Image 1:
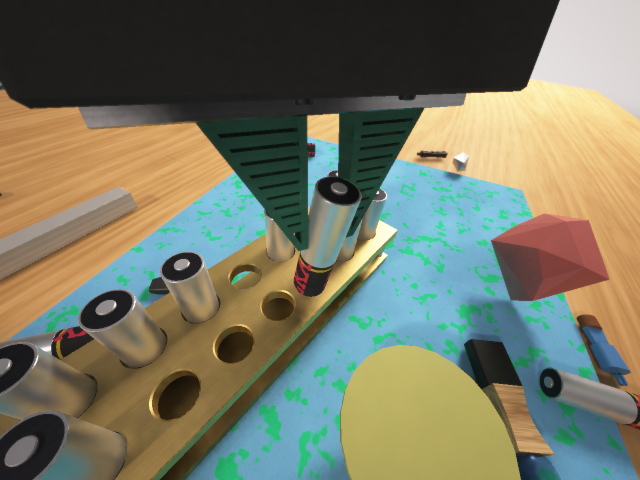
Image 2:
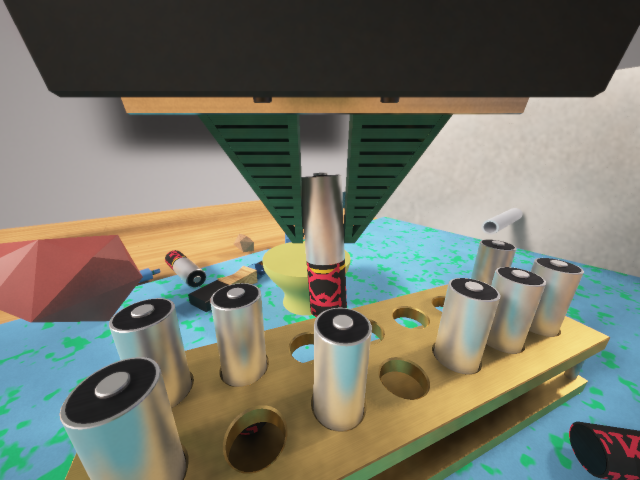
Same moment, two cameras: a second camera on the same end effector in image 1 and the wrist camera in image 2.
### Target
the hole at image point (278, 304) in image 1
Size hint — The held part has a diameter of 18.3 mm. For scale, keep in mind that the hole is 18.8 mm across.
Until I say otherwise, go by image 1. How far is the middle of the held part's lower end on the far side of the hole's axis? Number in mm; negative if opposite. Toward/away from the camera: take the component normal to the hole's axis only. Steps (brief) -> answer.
Image 1: tip at (309, 282), hole at (278, 304)
Image 2: tip at (328, 309), hole at (364, 330)
Let g be the gap along the axis, d the offset away from image 1's camera, and s the offset to the right in image 1
s ≈ 17.3 mm
In image 1 it looks 10.4 mm out along the axis: 0.52 g + 0.85 d - 0.1 s = 10.4
In image 2 it looks 6.9 mm out along the axis: 0.77 g - 0.62 d + 0.12 s = 6.9
Solving: g = 11.9 mm, d = 7.0 mm
Final answer: +7.0

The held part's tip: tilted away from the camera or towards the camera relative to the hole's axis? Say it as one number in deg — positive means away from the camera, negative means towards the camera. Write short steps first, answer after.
Tip at (309, 282)
50 mm back along its center line: (329, 218)
If it were straight, that would be at (316, 213)
The difference has a component of 4.2 px towards the camera
At about 1.5 px/mm, that's 4.2 / 1.5 = 2.8 mm
Its tail end leans asin(2.8 / 50) = 3° that way, so its tip points away from the camera
Final answer: +3
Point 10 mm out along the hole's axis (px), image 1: (277, 294)
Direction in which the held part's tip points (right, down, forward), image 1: [-0.20, 0.66, 0.72]
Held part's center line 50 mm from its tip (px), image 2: (322, 210)
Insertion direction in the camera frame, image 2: [-0.01, 0.94, 0.35]
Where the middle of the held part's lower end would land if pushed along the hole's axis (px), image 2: (328, 329)
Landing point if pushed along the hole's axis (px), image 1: (308, 294)

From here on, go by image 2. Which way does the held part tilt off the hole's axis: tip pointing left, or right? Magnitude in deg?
Right, 5 degrees

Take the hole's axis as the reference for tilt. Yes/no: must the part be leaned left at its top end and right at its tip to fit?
no

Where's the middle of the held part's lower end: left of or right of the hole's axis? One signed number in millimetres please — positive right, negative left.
-18.6

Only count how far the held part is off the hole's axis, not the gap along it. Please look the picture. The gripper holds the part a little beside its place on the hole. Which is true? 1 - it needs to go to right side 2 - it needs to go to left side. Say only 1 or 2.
1
